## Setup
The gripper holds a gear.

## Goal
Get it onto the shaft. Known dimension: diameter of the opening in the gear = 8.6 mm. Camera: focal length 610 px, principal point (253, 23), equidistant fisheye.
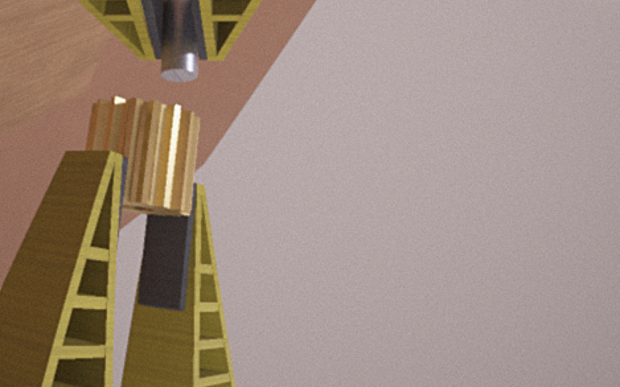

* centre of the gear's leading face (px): (145, 113)
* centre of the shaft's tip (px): (179, 75)
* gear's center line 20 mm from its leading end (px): (134, 204)
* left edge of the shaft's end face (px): (160, 75)
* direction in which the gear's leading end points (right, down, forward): [0.07, -0.91, 0.41]
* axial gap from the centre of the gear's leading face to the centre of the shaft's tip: 9 mm
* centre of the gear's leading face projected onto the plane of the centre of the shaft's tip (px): (147, 75)
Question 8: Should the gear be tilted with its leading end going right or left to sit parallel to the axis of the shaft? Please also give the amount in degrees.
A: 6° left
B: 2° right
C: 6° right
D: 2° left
A
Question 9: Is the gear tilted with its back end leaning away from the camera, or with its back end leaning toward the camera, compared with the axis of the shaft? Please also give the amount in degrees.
away, 2°
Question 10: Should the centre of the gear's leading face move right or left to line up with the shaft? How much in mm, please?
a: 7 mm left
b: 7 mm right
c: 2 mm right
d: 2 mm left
b
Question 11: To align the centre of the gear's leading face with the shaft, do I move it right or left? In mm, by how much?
right, 7 mm
